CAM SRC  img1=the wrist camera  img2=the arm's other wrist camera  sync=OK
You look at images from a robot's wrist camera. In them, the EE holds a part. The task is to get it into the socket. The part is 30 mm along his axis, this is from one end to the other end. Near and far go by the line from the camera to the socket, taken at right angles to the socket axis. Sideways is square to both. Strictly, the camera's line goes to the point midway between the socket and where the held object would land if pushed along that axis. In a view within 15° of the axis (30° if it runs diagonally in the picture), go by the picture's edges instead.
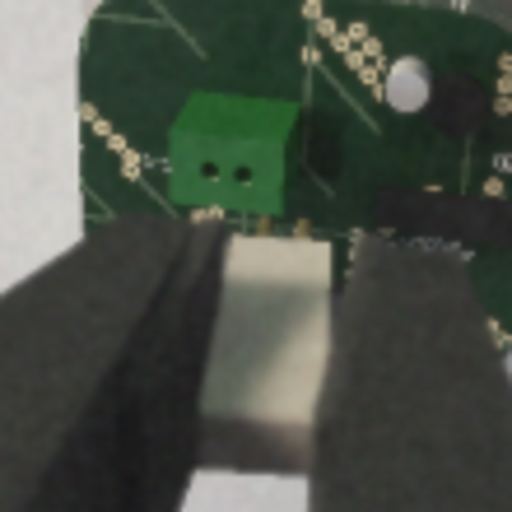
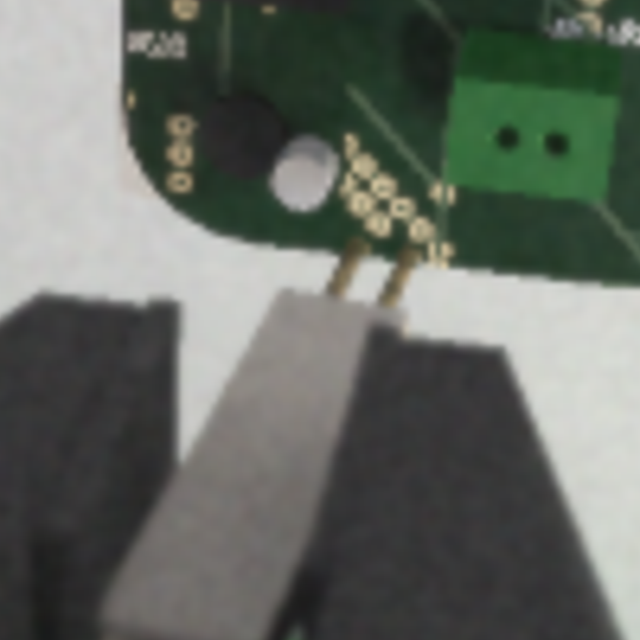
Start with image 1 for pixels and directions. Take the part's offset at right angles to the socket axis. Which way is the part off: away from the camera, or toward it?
toward
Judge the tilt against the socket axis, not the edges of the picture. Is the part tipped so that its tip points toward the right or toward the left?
Its tip points toward the left.
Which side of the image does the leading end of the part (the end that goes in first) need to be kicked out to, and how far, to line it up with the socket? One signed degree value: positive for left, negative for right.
-5°
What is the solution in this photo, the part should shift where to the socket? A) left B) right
A
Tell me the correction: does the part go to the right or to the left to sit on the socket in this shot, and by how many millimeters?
To the left, 5.3 millimeters
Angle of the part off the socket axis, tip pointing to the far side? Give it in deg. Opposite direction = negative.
9
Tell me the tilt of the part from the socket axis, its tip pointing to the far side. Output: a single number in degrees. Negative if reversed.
9
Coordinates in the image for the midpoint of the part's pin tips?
[285, 224]
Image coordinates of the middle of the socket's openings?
[226, 173]
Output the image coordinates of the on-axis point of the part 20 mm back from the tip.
[270, 353]
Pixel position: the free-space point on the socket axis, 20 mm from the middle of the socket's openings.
[161, 306]
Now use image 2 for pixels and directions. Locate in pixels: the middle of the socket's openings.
[530, 141]
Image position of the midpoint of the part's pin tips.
[383, 251]
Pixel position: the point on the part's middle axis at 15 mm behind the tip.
[294, 431]
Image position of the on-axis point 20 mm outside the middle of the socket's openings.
[503, 314]
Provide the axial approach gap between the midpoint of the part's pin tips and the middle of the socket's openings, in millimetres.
10.9
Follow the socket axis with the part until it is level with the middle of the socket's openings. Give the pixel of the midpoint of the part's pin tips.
[408, 163]
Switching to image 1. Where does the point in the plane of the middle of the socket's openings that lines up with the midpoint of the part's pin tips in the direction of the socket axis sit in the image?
[310, 158]
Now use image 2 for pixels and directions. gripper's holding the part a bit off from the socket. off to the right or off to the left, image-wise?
to the left
